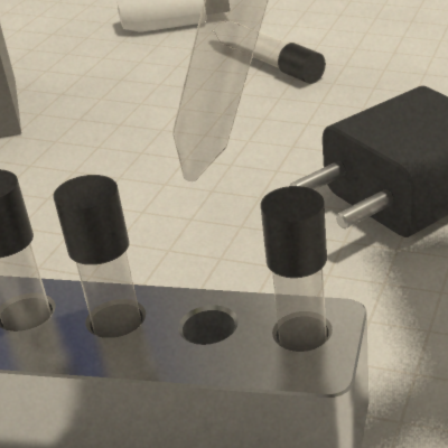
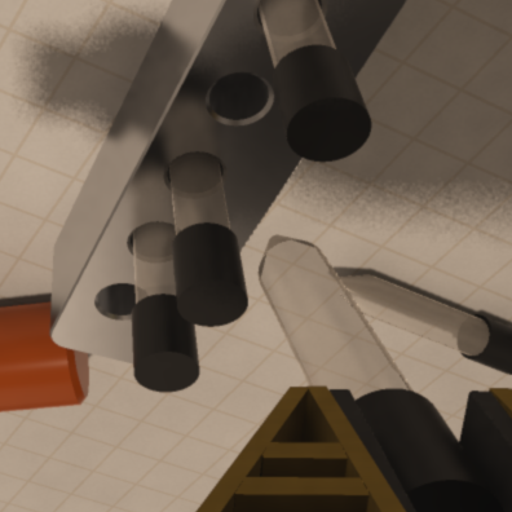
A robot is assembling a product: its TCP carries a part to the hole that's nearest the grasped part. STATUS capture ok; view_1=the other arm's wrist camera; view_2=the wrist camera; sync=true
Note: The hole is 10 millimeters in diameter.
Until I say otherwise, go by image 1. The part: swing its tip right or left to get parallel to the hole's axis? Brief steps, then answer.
Tip at (189, 177)
30 mm back along its center line: (231, 19)
If it were straight, that would be at (163, 9)
The difference has a component of 65.4 px right
At about 6.71 px/mm, that's 65.4 / 6.71 = 9.7 mm
Its back end leans asin(9.7 / 30) = 19° that way, so its tip points left
Answer: right
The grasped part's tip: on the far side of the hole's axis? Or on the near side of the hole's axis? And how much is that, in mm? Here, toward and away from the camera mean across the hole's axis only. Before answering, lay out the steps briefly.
Image 1: tip at (189, 177), hole at (208, 324)
Image 2: tip at (276, 242), hole at (239, 99)
Let g be the gap along the axis, d the offset away from image 1's camera, and s the offset to the right in image 1
s ≈ 0.8 mm
In image 1 it looks 25.1 mm out along the axis: 0.76 g + 0.65 d = 25.1
In image 2 it looks 0.9 mm across the axis (right is positive): -0.97 d + 0.24 s = 0.9
Solving: g = 33.7 mm, d = -0.7 mm
Answer: near side, 0.7 mm
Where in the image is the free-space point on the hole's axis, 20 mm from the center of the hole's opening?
(194, 240)
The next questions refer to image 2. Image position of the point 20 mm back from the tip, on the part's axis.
(321, 321)
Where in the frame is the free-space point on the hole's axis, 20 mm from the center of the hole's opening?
(256, 179)
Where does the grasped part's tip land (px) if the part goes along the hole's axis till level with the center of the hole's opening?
(244, 95)
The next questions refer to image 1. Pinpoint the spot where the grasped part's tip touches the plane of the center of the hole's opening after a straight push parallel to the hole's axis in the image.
(213, 325)
